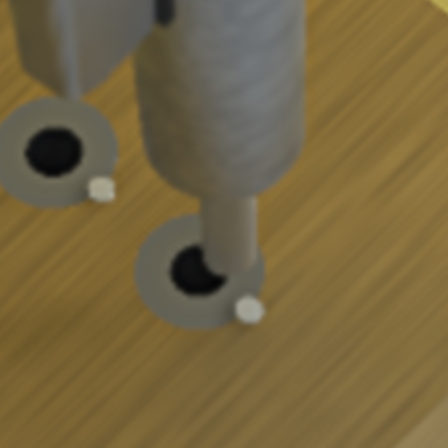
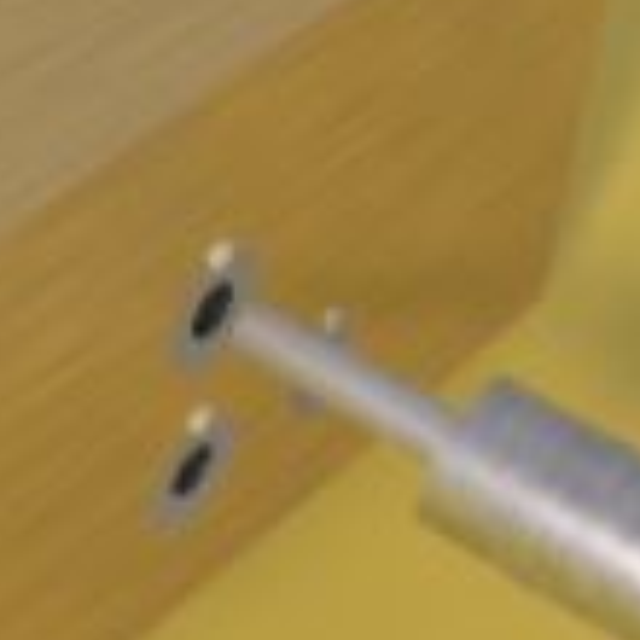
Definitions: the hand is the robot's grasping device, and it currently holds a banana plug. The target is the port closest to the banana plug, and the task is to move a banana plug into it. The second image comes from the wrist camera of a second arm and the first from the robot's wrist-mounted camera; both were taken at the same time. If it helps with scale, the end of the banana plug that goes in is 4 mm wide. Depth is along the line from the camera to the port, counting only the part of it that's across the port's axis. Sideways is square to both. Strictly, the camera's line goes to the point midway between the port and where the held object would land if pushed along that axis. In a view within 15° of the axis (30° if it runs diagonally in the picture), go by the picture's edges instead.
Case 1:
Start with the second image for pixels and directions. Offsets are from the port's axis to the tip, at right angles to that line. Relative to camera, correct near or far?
Far
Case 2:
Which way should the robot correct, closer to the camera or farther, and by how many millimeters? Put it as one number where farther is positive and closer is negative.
+2.4 mm
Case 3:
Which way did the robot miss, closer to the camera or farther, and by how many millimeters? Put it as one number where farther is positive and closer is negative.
-2.4 mm
